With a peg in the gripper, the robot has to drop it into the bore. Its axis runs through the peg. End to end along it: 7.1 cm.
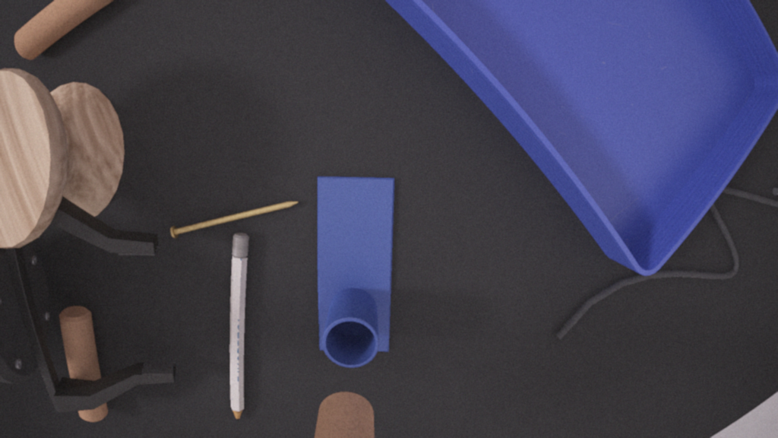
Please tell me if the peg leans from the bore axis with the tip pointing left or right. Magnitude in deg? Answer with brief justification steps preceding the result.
Tip at (346, 410)
10 mm back along its center line: (345, 427)
If it were straight, that would be at (345, 427)
The difference has a component of 0.0 px left
At about 2.93 px/mm, that's 0.0 / 2.93 = 0.0 mm
Its back end leans asin(0.0 / 10) = 0° that way
Answer: 0°
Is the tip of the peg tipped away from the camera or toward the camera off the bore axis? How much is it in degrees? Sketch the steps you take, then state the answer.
If it were straight, the peg would be seen about 36° from end-on
It's seen about 36° from end-on
Its back end leans 36 - 36 = 0°
Answer: 0°
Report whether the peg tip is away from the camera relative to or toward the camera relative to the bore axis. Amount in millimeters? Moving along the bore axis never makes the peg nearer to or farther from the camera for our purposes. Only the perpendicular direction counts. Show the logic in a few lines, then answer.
Tip at (346, 410), bore at (350, 343)
Gap along the axis ≈ 25.0 mm
Pushed straight in, it lands at (348, 375)
Its miss has a component of 32.0 px away from the camera
Scale that way ≈ 2.1 px/mm
Offset = 32.0 / 2.1 = 15.2 mm
Answer: away, 15.2 mm
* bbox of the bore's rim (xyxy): [325, 321, 375, 365]
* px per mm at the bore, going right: 2.5
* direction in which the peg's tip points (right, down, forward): [-0.05, -0.18, 0.98]
